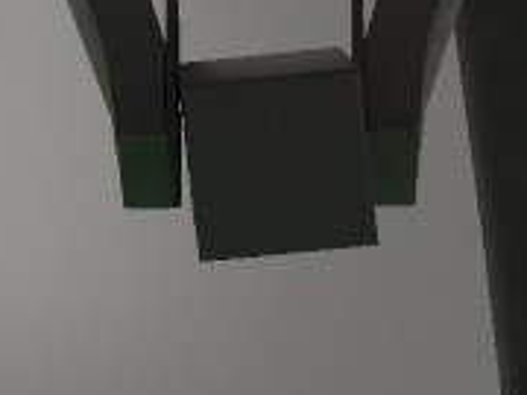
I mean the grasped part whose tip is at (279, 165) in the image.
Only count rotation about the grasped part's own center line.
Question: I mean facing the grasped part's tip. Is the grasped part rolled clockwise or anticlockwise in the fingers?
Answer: anticlockwise
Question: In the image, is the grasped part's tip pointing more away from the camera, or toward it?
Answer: toward
